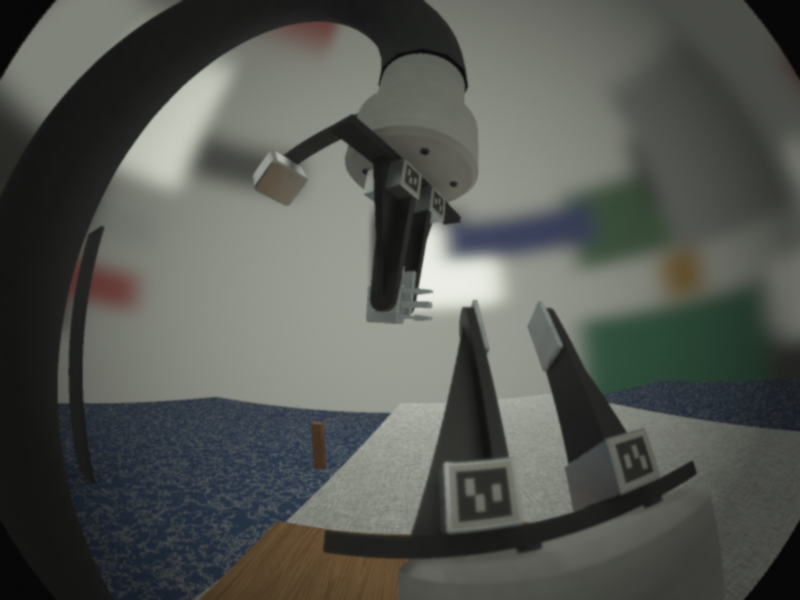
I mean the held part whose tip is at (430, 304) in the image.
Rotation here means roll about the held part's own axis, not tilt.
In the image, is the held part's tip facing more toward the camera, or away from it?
Toward
